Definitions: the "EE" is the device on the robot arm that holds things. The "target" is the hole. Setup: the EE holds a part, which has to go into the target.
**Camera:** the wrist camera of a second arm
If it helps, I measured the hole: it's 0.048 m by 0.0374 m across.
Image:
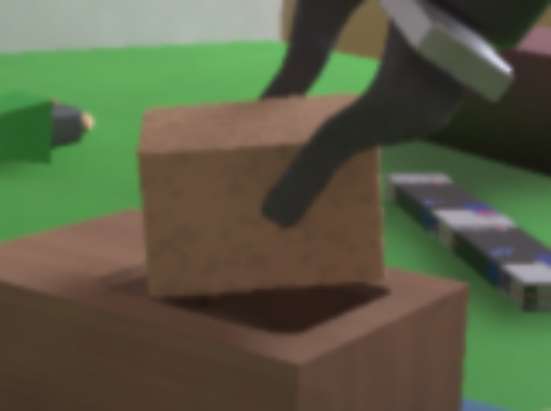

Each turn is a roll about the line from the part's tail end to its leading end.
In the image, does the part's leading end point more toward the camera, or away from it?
Away
